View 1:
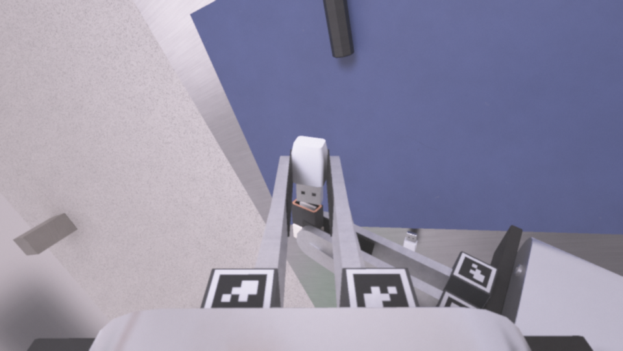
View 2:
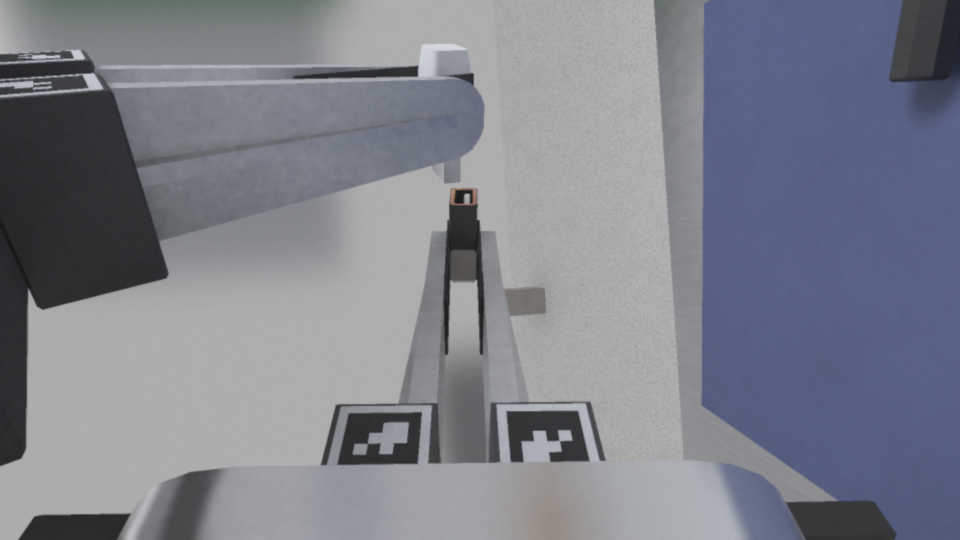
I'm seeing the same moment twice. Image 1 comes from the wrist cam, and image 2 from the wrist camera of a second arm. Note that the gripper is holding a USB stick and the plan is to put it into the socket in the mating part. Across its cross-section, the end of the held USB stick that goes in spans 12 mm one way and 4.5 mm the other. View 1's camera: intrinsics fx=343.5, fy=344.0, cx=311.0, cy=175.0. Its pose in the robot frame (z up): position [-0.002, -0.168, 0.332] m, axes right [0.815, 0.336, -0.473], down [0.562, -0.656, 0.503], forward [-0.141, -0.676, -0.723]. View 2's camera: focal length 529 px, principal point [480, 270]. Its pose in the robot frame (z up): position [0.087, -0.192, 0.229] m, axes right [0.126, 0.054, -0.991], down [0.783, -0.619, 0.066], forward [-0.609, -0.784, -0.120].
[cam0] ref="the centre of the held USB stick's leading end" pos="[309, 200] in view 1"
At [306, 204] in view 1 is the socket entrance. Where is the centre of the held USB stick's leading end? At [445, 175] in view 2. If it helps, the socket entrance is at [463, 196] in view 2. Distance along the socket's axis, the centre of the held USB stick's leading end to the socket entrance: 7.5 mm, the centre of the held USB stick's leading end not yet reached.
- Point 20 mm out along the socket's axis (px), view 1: [305, 170]
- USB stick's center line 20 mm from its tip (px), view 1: [309, 165]
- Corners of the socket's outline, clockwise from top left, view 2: [455, 189], [473, 189], [473, 204], [453, 203]
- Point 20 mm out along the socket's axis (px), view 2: [463, 123]
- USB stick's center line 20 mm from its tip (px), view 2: [444, 98]
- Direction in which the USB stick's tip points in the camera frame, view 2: [-0.02, 0.88, 0.48]
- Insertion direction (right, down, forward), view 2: [-0.01, 0.90, 0.44]
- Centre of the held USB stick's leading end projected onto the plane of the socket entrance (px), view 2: [446, 202]
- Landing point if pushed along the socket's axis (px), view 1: [310, 212]

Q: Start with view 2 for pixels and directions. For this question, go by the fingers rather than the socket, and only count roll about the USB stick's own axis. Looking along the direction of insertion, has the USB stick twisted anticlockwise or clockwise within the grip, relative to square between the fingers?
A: clockwise

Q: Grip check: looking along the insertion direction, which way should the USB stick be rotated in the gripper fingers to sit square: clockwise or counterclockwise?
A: Counterclockwise

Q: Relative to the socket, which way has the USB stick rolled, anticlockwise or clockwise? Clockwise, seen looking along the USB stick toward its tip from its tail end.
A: Anticlockwise

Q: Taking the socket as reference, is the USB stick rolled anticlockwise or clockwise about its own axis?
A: Anticlockwise

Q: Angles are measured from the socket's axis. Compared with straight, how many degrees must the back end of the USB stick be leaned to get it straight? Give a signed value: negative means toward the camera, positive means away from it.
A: +2.5°

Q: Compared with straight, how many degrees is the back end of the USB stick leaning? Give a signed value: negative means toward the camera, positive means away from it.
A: -2.5°

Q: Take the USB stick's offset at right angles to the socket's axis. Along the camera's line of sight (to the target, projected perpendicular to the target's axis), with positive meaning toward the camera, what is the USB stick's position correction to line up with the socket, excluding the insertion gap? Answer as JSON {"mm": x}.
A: {"mm": -5.4}

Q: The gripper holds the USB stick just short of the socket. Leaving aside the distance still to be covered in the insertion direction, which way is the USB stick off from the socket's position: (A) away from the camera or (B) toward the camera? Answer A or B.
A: B

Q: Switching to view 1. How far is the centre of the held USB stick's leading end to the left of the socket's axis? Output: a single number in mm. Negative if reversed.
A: -1.5

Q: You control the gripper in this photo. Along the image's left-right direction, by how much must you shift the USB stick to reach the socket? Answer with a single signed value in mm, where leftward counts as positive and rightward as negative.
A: +1.5 mm
